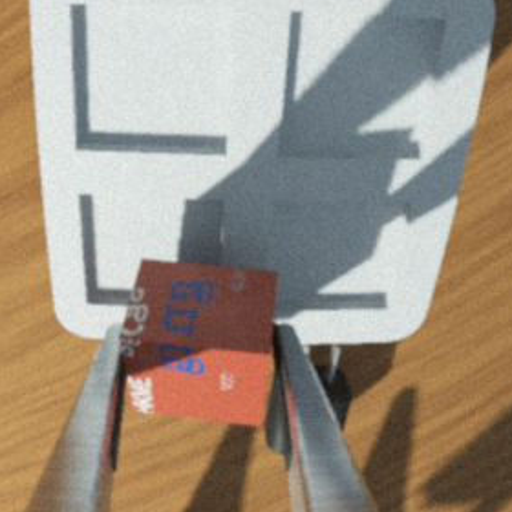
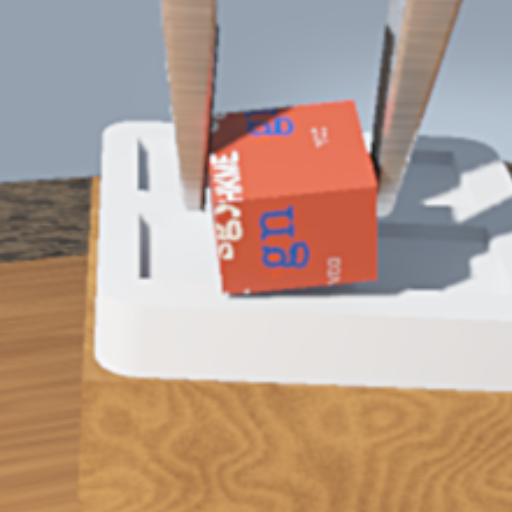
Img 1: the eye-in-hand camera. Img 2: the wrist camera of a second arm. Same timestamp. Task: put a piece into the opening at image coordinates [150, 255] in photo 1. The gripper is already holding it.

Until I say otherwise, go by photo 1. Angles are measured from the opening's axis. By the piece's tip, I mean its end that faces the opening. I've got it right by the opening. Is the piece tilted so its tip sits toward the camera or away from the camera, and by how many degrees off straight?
Tip toward the camera, 12°
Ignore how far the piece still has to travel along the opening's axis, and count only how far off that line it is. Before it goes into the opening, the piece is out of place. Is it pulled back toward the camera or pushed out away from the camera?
Pushed out
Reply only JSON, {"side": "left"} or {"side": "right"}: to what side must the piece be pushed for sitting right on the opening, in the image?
{"side": "left"}
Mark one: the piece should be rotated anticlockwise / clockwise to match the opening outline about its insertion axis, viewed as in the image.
clockwise
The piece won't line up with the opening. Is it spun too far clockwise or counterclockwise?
It's spun 2° too far counterclockwise.
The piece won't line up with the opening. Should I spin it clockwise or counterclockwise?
Spin it 2° clockwise.
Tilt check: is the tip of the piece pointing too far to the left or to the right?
right
